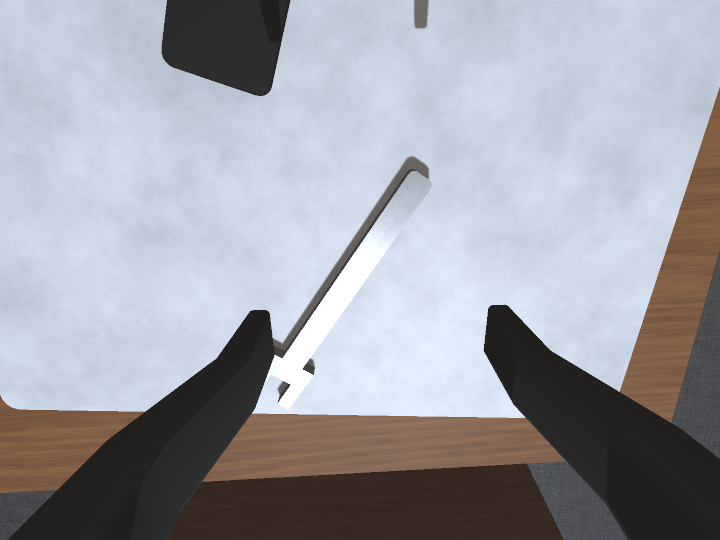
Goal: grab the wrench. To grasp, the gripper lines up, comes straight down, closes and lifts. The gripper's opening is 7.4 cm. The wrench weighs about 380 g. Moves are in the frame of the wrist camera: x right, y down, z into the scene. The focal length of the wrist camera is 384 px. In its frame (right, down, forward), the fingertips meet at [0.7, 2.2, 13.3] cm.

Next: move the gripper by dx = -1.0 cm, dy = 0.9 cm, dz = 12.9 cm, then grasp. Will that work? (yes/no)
no

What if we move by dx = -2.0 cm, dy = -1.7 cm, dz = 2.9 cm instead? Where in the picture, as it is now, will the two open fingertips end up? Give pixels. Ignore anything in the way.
[240, 282] and [416, 278]

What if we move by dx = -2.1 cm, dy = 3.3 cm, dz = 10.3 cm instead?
[275, 360] and [395, 358]

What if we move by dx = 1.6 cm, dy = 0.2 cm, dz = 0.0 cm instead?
[319, 341] and [533, 336]

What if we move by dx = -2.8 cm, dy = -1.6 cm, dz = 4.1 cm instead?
[232, 283] and [395, 280]
